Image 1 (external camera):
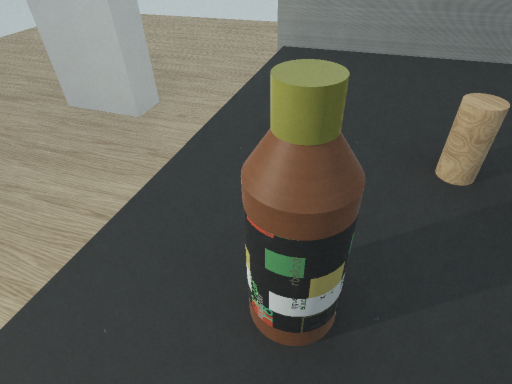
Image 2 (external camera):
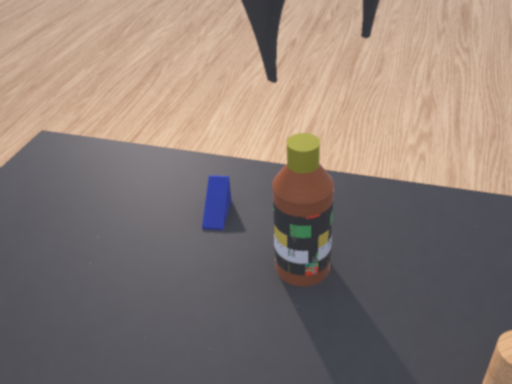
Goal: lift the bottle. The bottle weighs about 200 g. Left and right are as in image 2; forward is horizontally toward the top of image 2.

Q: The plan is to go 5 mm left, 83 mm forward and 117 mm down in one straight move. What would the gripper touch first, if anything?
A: Nothing
